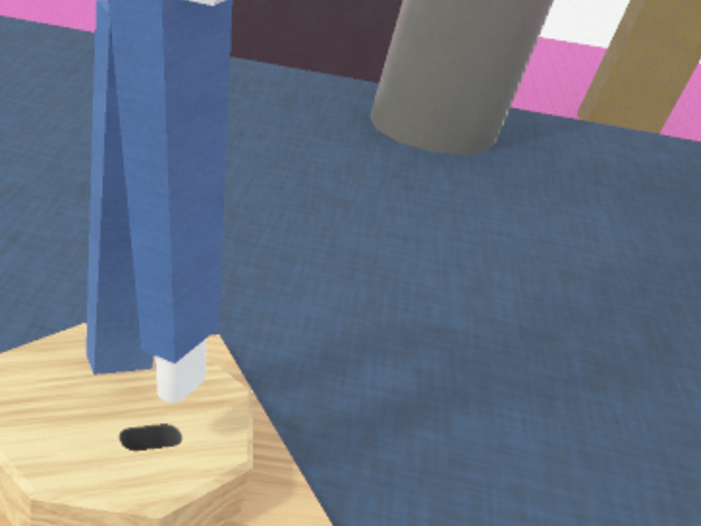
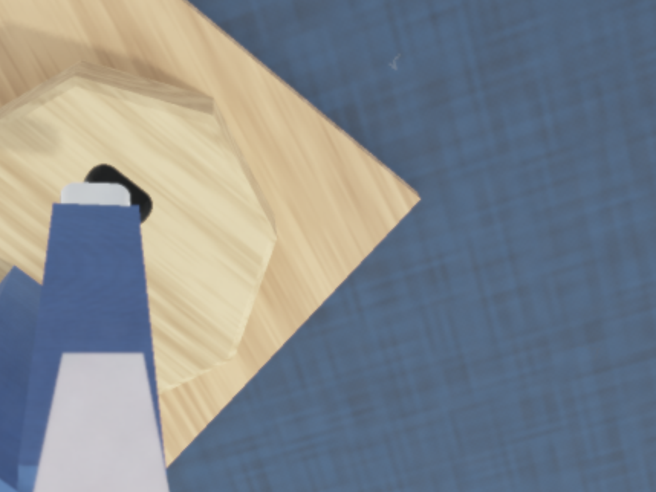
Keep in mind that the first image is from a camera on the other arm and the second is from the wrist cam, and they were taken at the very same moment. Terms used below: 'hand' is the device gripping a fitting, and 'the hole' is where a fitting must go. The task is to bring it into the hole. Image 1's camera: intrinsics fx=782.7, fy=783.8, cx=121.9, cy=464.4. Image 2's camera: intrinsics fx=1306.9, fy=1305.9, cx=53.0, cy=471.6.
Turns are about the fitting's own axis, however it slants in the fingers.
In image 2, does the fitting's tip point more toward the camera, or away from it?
away
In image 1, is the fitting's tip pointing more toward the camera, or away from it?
away
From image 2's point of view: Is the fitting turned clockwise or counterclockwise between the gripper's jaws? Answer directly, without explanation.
clockwise
